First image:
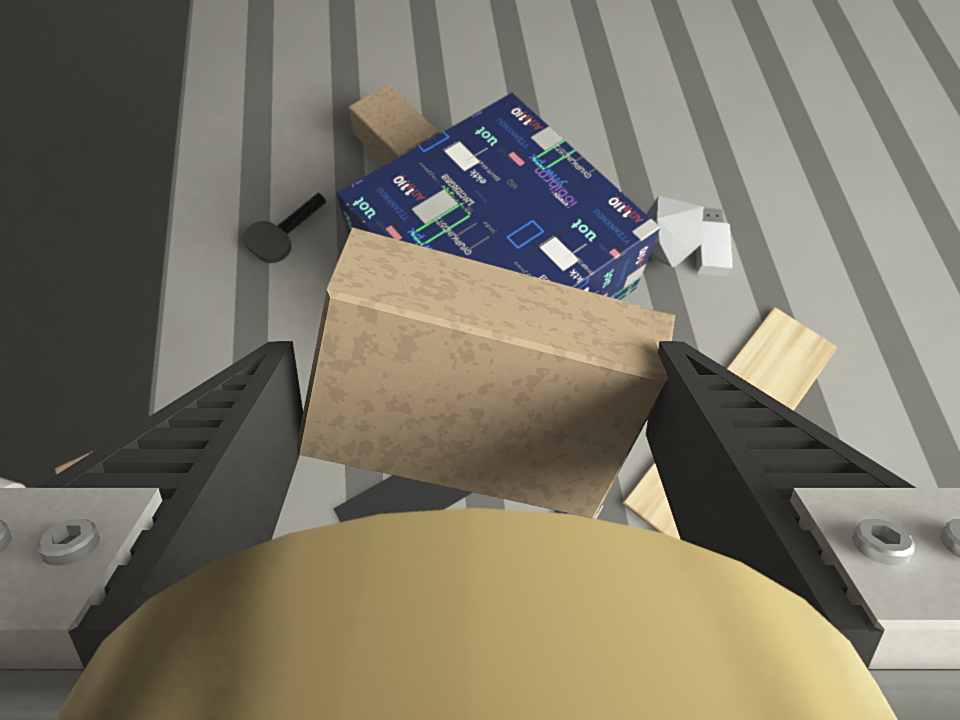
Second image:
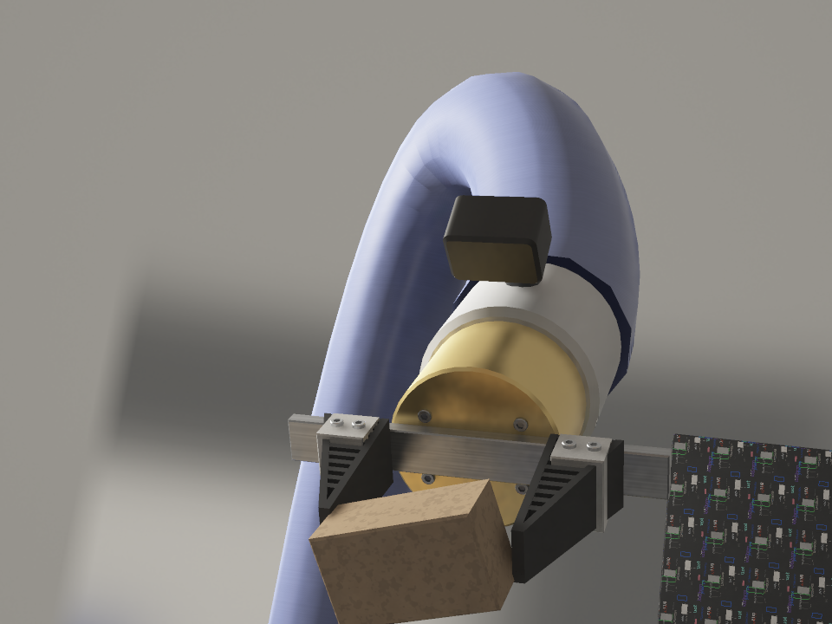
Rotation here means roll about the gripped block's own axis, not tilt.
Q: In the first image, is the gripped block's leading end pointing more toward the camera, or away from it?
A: Away
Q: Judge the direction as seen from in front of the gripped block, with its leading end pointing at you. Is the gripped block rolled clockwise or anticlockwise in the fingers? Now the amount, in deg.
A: Anticlockwise, 16.3 deg
